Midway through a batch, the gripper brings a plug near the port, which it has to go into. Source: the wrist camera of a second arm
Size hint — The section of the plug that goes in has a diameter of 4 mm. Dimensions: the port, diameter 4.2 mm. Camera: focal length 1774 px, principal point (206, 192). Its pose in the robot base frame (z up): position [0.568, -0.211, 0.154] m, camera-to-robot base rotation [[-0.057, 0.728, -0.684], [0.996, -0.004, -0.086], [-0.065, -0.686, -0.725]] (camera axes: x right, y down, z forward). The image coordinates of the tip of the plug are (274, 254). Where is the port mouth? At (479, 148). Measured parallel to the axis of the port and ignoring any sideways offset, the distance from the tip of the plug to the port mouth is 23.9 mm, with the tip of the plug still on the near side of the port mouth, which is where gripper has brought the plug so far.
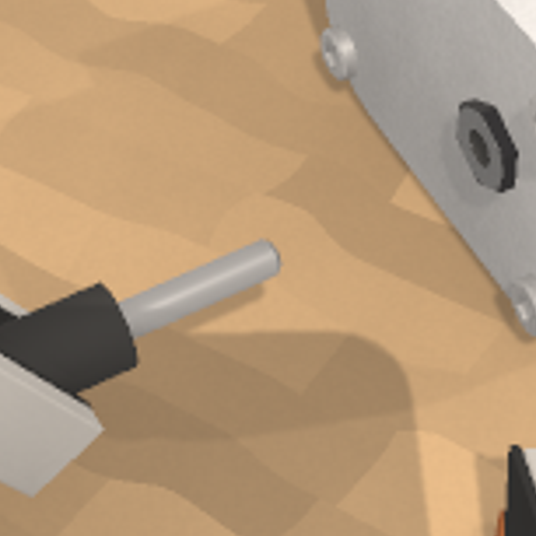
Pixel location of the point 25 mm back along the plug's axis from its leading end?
(52, 353)
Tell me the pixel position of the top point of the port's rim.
(472, 129)
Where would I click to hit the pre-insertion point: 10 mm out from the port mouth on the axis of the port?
(394, 180)
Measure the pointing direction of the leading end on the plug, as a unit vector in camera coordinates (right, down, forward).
[0.88, -0.38, 0.29]
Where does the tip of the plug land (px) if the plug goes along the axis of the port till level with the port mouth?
(479, 175)
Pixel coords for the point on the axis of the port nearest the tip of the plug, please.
(271, 227)
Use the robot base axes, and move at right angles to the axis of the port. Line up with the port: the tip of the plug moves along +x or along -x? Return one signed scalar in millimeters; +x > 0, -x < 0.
0
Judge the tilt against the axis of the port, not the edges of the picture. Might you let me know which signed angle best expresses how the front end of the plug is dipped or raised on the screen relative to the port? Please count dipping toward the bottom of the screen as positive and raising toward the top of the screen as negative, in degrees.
-3°
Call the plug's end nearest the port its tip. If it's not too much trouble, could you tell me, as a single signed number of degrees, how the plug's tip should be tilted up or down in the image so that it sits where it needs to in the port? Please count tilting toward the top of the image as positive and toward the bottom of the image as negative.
-3°
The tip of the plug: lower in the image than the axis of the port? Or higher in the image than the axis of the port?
lower
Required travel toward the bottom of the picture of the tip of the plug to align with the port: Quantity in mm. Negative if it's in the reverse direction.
-3
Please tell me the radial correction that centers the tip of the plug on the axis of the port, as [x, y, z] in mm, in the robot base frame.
[-0.3, -0.1, 3.8]
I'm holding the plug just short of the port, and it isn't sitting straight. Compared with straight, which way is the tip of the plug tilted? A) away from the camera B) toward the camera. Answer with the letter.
A
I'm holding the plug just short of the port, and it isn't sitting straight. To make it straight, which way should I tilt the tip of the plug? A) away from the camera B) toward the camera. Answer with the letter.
B
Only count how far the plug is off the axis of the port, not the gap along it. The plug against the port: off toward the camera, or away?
away
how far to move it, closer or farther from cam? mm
closer, 3 mm
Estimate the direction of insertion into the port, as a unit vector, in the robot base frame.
[-0.46, 0.89, 0.00]
